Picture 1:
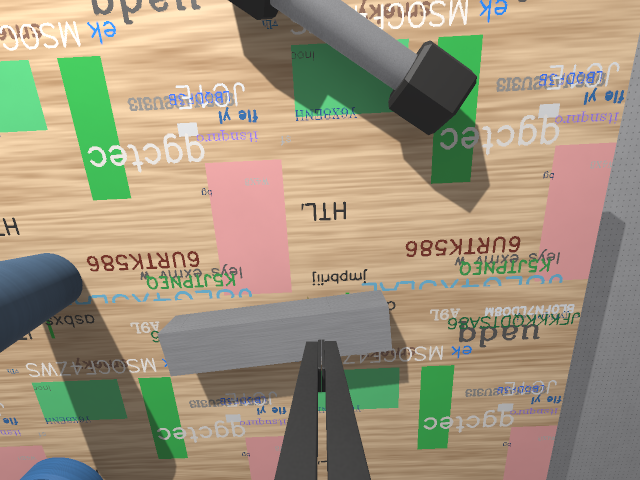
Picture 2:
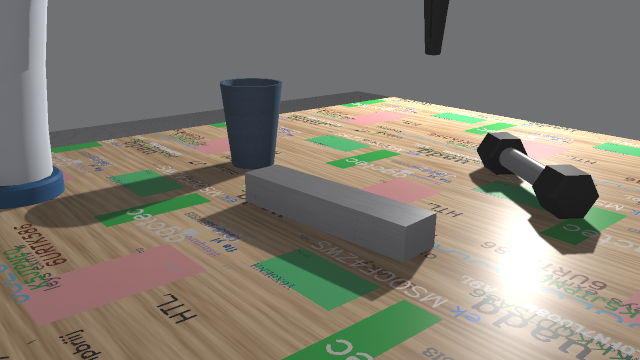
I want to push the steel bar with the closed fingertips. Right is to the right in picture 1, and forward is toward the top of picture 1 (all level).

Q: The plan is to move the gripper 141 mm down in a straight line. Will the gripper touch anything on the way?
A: No.
